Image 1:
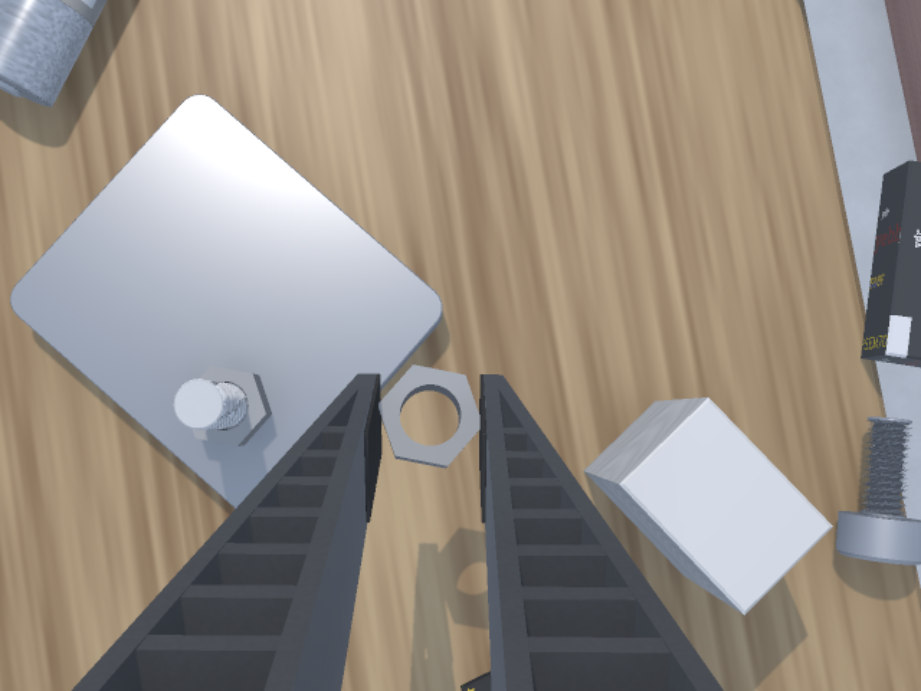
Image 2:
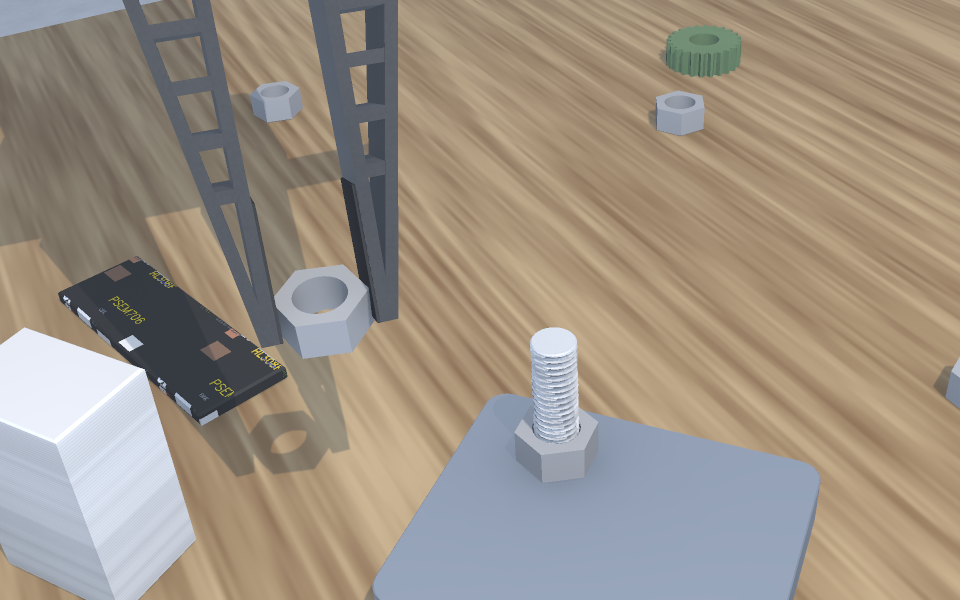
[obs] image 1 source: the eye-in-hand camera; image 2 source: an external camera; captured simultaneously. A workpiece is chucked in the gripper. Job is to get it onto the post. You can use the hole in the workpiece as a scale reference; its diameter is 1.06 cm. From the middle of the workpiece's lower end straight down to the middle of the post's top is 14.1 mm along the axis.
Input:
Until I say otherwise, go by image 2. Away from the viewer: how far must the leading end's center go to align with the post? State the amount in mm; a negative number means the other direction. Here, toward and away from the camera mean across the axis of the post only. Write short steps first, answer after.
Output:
Image 2: leading end at (327, 327), post at (553, 340)
Image 1: leading end at (429, 419), post at (198, 404)
Let g be the gap along the axis, d the offset away from image 2's camera, and s the offset to the right in image 2
s ≈ -44.4 mm
In image 2 it looks 3.8 mm out along the axis: 0.79 g + 0.61 d + 0.07 s = 3.8
In image 1 it looks 0.6 mm across the axis (down is positive): 0.99 d - 0.16 s = 0.6
Solving: g = 13.8 mm, d = -6.6 mm
=> 6.6
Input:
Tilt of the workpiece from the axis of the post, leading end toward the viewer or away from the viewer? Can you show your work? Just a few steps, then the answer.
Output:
If it were straight, the workpiece would be seen about 54° from end-on
It's seen about 48° from end-on
Its back end leans 54 - 48 = 6° toward the viewer, so its leading end points away from the viewer
=> away
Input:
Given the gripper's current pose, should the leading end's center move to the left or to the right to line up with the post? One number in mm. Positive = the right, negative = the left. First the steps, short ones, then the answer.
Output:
Leading end at (327, 327), post at (553, 340)
Gap along the axis ≈ 14.1 mm
Pushed straight on, it lands at (337, 384)
Its miss has a component of 219.7 px to the left
Scale that way ≈ 4.95 px/mm
Offset = 219.7 / 4.95 = 44.4 mm
=> 44.4
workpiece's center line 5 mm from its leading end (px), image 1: (429, 417)
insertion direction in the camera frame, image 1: [-0.02, 0.07, 1.00]
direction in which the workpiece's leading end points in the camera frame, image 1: [-0.06, 0.17, 0.98]
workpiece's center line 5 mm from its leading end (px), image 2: (322, 308)
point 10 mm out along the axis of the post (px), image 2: (552, 301)
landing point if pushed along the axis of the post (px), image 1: (430, 419)
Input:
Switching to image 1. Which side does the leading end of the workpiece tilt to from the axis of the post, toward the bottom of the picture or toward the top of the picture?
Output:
down
